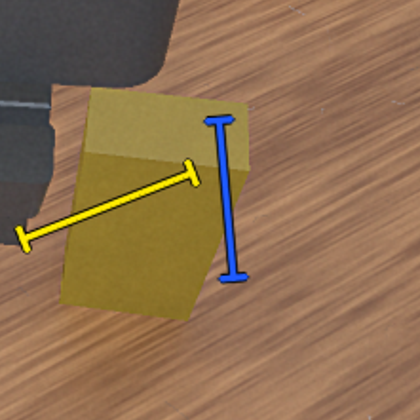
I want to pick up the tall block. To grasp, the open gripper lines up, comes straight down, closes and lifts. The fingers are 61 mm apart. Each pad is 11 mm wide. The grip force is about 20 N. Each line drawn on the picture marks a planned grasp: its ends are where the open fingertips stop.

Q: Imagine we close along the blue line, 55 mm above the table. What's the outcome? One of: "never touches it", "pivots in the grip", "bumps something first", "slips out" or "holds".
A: holds
